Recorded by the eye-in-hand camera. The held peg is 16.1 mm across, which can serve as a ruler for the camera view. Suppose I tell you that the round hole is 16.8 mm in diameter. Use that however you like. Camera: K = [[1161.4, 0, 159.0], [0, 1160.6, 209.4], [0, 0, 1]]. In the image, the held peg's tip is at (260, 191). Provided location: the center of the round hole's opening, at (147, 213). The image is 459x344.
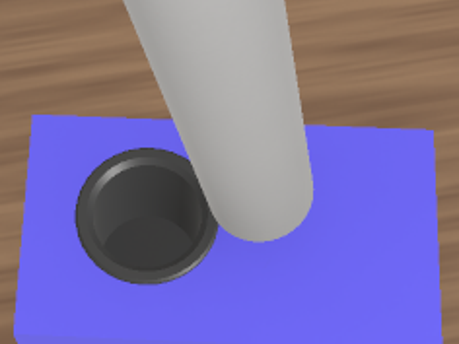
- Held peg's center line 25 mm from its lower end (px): (242, 127)
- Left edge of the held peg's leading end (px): (208, 189)
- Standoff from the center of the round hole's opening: 3 mm
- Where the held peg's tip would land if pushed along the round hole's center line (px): (258, 198)
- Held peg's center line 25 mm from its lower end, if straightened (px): (275, 123)
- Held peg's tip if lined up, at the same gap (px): (146, 206)

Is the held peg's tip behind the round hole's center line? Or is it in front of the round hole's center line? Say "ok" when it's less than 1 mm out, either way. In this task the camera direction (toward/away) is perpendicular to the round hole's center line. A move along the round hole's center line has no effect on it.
Behind

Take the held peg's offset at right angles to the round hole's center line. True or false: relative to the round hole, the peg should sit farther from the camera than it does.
False

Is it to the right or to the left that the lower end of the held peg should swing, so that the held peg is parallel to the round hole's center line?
Left

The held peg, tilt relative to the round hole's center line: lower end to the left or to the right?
Right

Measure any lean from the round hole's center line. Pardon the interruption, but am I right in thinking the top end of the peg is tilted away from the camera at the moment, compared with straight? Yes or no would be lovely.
No
